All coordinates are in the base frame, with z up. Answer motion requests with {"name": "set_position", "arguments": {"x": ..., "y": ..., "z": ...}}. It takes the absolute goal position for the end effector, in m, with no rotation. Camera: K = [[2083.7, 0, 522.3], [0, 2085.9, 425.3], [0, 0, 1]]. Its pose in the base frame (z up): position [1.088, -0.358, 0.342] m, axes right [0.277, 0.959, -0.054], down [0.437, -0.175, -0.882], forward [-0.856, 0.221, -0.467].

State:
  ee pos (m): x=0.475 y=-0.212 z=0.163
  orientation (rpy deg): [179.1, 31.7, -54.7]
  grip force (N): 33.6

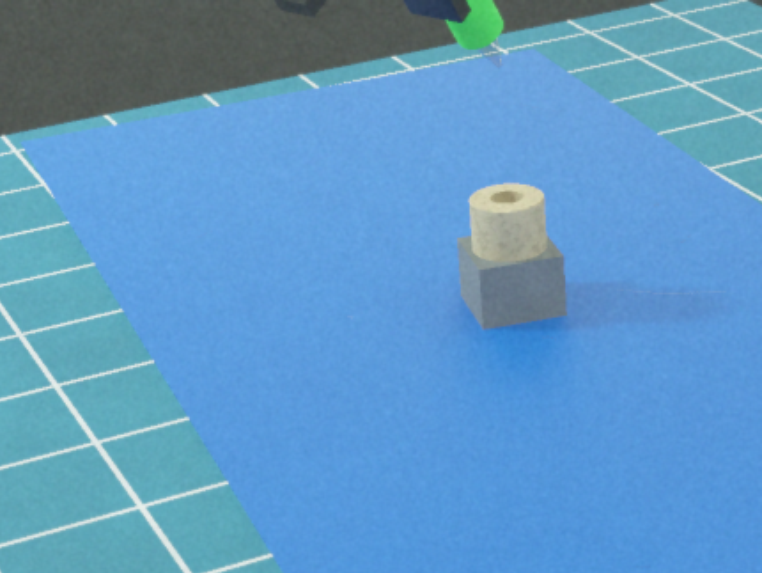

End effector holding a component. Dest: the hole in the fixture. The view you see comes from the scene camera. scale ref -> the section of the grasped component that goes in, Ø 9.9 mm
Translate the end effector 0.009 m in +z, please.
{"name": "set_position", "arguments": {"x": 0.475, "y": -0.212, "z": 0.172}}
